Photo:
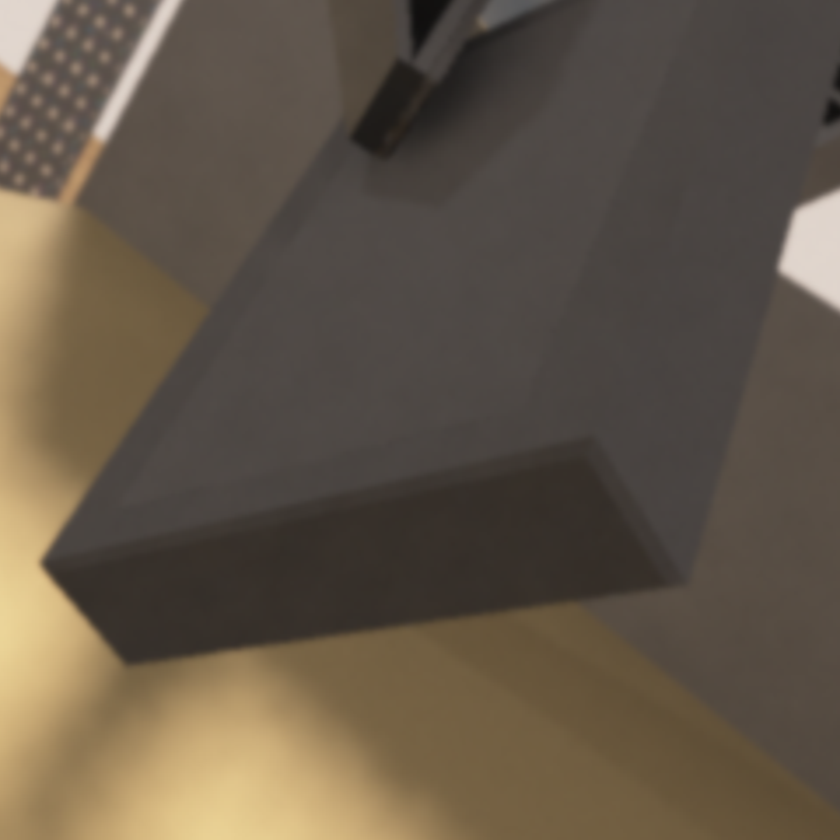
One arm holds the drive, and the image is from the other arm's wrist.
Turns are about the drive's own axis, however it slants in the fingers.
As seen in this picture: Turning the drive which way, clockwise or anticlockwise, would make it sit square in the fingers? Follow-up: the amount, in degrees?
29 degrees anticlockwise

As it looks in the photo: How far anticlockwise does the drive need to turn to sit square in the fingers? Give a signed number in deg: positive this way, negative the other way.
29

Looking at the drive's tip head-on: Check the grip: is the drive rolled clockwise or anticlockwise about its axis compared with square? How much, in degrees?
29 degrees clockwise

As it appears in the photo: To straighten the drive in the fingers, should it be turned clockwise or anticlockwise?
Anticlockwise
